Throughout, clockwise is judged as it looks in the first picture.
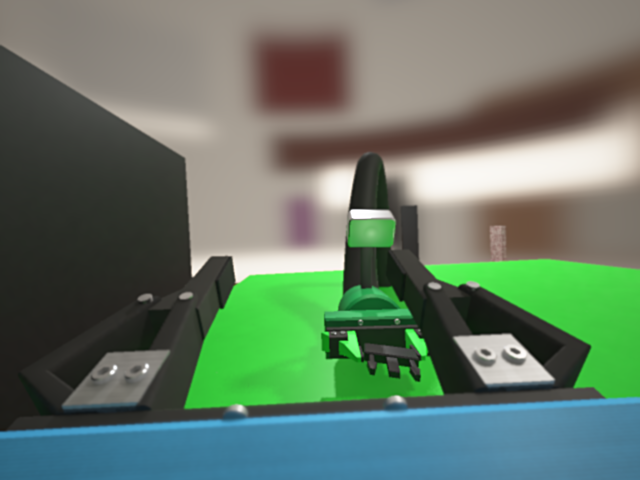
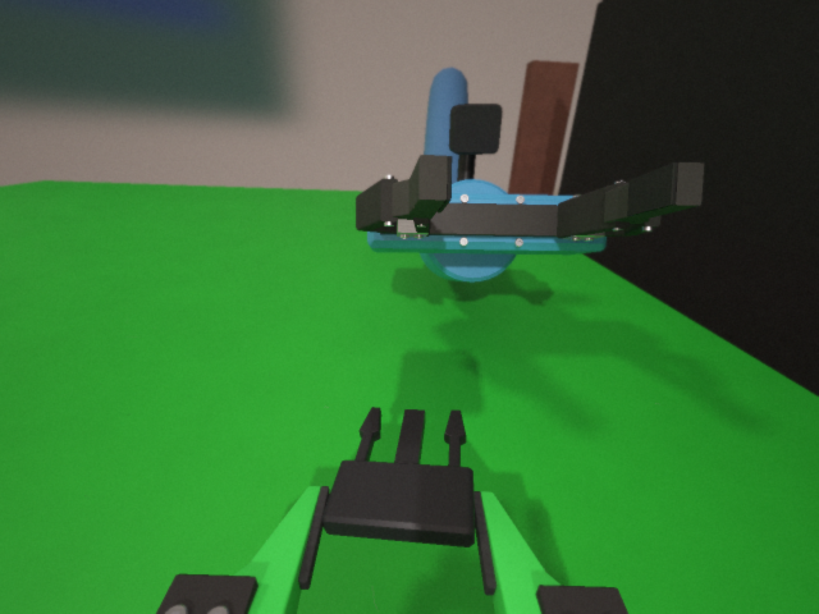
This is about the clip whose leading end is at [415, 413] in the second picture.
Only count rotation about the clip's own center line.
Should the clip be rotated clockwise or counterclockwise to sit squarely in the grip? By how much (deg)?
6.5° counterclockwise

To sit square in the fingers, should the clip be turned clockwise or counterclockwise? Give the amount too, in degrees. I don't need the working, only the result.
6.5° counterclockwise
